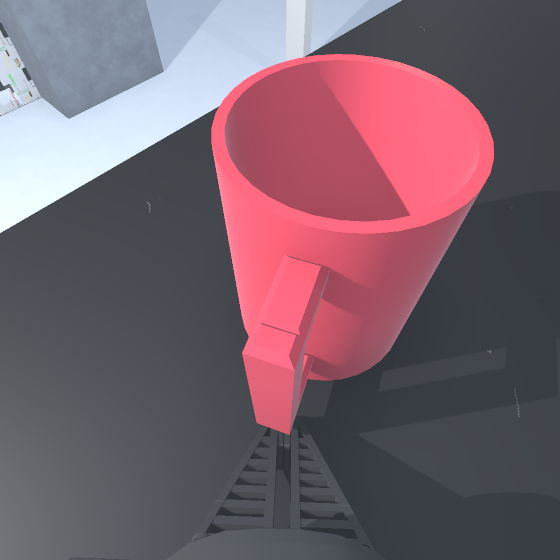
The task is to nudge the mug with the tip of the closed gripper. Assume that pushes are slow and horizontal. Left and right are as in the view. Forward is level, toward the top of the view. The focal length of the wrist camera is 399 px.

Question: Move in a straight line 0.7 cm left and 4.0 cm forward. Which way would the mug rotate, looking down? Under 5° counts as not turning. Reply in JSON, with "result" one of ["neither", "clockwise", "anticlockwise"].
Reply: {"result": "clockwise"}

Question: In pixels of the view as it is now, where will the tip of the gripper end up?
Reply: (268, 332)

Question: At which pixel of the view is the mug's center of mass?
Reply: (325, 261)

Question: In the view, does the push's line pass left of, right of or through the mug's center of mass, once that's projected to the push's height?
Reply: Left of it
